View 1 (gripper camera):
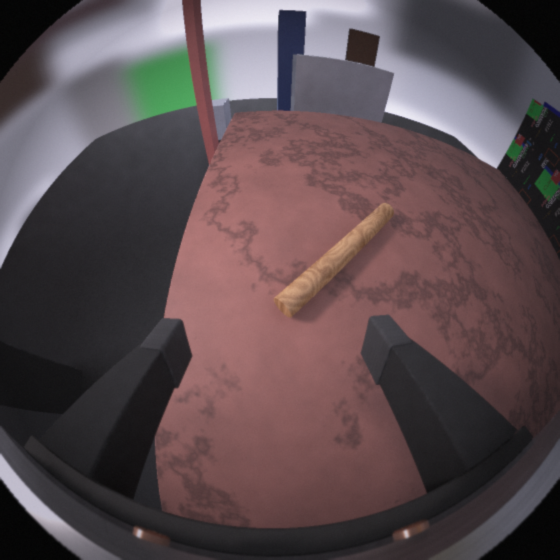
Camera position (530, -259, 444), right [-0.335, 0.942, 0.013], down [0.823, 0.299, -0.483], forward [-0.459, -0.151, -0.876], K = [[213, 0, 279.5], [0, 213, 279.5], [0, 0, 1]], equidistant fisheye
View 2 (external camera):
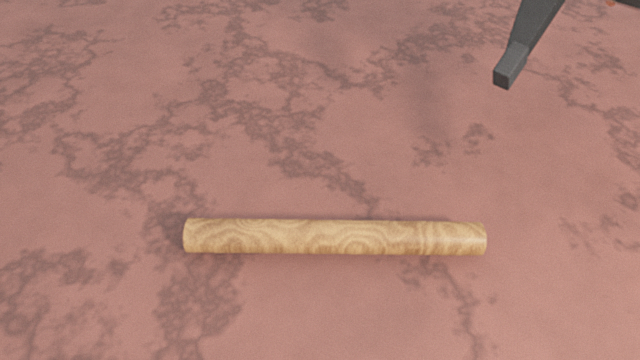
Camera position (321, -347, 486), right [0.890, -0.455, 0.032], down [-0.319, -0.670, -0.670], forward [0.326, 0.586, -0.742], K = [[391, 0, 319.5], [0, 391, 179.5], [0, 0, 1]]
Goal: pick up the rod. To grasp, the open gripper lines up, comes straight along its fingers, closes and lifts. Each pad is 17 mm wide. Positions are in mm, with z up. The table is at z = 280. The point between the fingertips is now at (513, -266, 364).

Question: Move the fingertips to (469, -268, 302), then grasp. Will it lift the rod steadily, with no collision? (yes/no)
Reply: no

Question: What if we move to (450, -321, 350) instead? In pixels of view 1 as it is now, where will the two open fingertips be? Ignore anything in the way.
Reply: (178, 223) and (284, 218)

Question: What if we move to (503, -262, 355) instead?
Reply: (211, 325) and (367, 321)

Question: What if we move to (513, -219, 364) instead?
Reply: (300, 384) and (448, 359)

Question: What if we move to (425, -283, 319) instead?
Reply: (248, 237) and (339, 237)

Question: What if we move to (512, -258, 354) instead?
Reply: (211, 348) and (371, 343)

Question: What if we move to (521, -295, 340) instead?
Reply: (156, 339) and (287, 344)

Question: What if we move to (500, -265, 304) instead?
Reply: (231, 342) and (335, 340)

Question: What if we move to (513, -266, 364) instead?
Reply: (186, 338) and (362, 335)
